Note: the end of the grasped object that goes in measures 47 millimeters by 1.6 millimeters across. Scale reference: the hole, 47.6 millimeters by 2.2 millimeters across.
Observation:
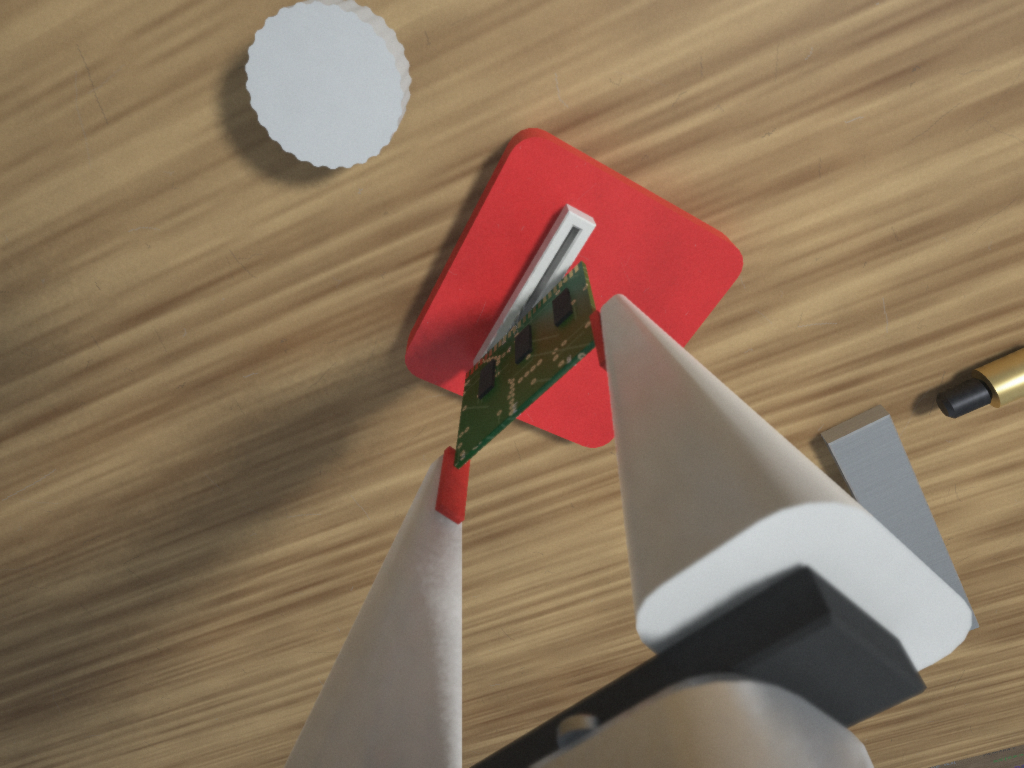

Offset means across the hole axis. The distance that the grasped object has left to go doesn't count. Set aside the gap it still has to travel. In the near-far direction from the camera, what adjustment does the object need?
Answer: Move it nearer the camera.

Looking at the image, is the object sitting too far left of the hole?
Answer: Yes

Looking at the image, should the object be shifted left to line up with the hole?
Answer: No

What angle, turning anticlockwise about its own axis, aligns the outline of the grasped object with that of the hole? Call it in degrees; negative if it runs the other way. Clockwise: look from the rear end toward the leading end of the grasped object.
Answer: 13.6

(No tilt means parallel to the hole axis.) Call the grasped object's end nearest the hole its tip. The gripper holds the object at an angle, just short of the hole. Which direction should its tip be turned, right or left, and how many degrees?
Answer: Left, 3.0 degrees

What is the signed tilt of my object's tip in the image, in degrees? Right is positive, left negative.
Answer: 3.0°

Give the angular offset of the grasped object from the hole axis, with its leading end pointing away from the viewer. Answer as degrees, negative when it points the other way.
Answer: 1.4

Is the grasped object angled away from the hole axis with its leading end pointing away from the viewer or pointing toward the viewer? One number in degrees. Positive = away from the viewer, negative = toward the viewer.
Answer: 1.4
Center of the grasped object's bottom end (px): (522, 321)
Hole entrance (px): (531, 303)
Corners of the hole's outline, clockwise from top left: (573, 226), (580, 230), (494, 370), (487, 367)
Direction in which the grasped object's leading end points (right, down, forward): [0.01, -0.53, 0.85]
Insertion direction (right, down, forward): [-0.05, -0.54, 0.84]
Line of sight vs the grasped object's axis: 26.7°

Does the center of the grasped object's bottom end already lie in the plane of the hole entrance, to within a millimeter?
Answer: Yes
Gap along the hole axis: 0.8 mm
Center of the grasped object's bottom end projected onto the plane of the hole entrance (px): (522, 320)
